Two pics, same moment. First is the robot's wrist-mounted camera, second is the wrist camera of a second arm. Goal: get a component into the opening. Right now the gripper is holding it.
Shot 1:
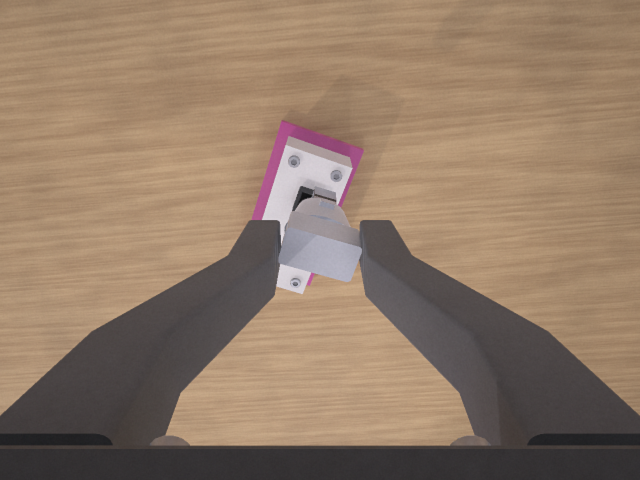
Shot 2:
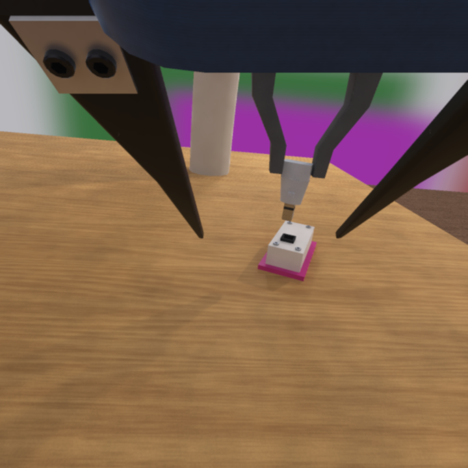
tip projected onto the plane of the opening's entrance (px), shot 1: (322, 181)
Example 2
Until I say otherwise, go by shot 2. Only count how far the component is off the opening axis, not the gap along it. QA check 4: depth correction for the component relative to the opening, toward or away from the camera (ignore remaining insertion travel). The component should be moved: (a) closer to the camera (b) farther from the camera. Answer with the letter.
b
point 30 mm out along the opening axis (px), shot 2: (294, 205)
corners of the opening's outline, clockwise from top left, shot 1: (302, 192), (321, 198), (315, 216), (296, 210)
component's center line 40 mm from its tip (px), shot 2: (296, 172)
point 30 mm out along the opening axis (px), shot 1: (307, 232)
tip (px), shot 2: (287, 219)
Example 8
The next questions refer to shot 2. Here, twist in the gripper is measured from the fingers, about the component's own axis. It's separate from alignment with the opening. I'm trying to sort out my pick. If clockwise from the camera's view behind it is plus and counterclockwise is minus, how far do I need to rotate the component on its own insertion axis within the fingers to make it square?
-17°
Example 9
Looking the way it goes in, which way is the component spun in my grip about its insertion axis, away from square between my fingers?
Clockwise
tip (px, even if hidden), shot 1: (322, 198)
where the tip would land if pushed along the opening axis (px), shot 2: (283, 241)
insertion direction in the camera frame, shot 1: [0.00, -0.44, 0.90]
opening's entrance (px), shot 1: (308, 204)
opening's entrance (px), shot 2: (288, 236)
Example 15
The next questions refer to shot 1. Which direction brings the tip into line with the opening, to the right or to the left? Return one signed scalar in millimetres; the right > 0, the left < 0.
-6
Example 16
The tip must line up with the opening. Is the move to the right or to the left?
left
